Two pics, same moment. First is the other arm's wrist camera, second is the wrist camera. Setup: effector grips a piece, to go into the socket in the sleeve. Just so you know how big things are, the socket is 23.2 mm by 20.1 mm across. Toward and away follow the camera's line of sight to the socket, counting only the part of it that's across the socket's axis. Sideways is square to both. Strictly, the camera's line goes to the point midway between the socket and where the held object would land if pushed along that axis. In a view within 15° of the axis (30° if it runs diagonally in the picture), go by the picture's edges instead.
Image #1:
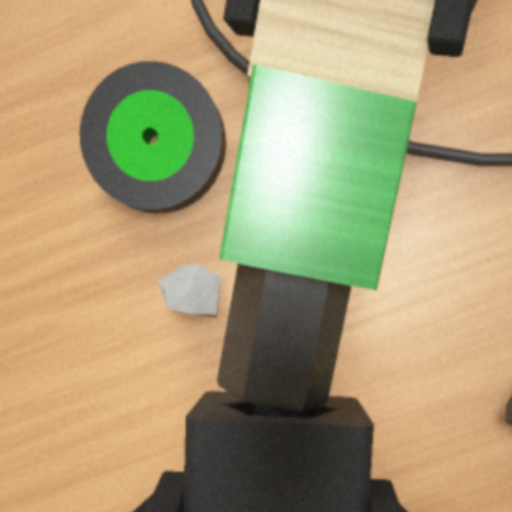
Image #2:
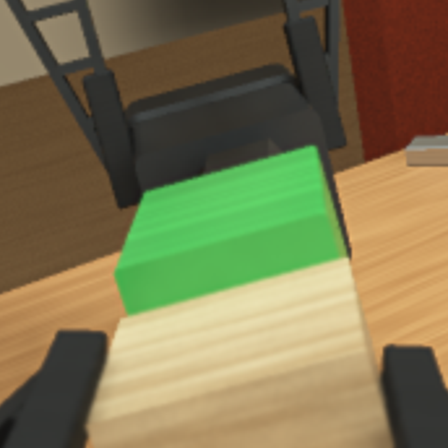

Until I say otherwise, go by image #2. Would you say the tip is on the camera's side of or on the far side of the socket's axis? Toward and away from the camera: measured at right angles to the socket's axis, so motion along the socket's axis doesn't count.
camera's side

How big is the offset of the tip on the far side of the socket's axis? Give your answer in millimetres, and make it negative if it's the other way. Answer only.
-3

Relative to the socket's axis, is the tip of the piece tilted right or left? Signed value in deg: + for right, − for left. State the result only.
8

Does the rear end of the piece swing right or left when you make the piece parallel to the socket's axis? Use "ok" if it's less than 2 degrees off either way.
right
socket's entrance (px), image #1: (280, 406)
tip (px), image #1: (271, 395)
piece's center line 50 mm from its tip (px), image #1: (321, 141)
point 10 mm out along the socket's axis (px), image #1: (283, 358)
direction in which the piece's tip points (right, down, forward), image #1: [-0.19, 0.97, 0.14]
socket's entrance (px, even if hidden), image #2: (246, 211)
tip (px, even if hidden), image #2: (253, 195)
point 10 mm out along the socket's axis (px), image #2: (253, 229)
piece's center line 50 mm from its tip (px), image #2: (247, 308)
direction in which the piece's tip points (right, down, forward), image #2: [-0.01, -0.23, 0.97]
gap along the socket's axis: 3 mm
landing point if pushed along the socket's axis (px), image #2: (251, 191)
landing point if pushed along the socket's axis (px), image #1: (271, 409)

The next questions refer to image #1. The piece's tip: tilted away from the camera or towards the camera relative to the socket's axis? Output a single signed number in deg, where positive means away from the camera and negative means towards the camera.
2

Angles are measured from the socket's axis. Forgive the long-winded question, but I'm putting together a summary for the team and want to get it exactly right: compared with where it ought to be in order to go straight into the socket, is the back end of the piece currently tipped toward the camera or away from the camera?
Toward
